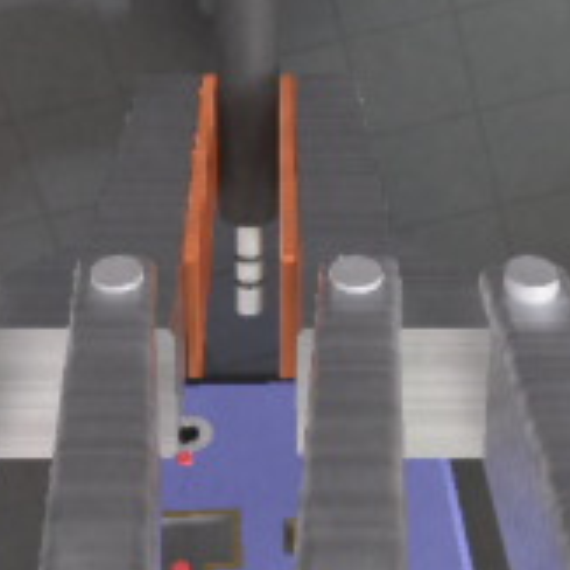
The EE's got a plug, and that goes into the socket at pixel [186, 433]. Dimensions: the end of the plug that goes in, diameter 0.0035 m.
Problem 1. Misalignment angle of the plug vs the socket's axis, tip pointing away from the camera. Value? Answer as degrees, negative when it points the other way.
0.0
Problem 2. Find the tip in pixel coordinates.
(249, 310)
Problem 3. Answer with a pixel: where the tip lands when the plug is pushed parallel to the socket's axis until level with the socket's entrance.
(251, 472)
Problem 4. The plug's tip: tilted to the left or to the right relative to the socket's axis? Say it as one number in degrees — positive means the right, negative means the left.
0.0
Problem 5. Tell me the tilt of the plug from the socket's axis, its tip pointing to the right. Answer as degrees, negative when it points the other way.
0.0
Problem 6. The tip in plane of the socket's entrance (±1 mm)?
No
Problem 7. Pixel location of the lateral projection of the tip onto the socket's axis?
(182, 275)
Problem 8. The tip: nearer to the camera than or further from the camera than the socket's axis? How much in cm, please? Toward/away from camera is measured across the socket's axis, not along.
0.75 cm nearer
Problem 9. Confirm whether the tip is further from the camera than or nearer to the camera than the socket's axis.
Nearer
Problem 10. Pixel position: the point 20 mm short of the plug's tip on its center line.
(248, 165)
